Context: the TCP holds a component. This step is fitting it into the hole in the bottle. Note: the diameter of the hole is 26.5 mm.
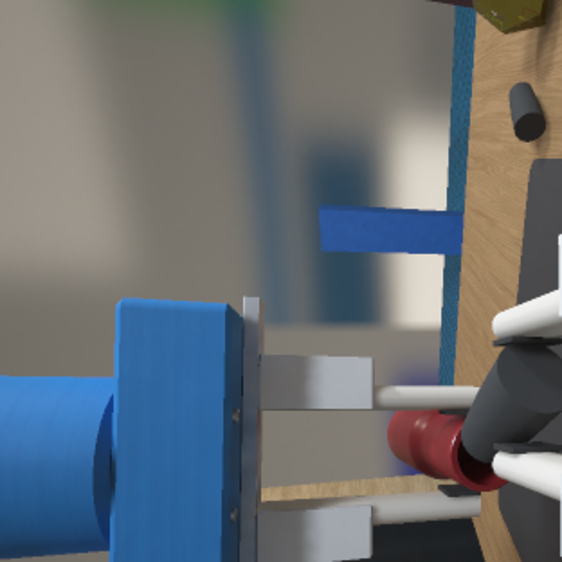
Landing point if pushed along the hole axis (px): (472, 434)
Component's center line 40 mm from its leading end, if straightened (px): (537, 448)
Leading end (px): (487, 437)
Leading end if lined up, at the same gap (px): (502, 458)
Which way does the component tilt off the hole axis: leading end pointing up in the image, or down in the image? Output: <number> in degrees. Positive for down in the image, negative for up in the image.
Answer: +30
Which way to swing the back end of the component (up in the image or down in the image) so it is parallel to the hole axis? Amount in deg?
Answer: Down, 30°
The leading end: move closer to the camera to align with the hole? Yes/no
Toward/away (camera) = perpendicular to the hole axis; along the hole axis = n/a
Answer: No
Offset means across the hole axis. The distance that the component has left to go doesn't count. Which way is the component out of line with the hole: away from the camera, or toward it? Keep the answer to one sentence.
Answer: It is out of line toward the camera.
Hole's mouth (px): (487, 453)
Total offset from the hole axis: 10 mm
